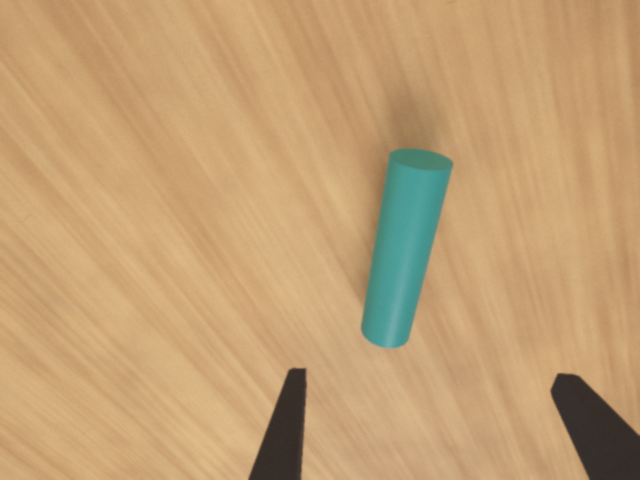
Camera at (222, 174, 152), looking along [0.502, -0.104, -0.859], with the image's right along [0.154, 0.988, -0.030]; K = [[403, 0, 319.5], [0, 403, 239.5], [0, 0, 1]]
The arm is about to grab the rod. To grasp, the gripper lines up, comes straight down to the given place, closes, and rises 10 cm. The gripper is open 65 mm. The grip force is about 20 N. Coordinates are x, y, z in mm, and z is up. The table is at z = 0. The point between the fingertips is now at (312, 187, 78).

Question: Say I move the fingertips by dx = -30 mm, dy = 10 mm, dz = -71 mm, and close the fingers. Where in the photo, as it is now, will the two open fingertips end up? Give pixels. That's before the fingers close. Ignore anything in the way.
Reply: (329, 169) and (503, 171)

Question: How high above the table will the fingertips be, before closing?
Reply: 7 mm

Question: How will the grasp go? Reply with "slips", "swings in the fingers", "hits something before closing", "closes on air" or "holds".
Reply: holds
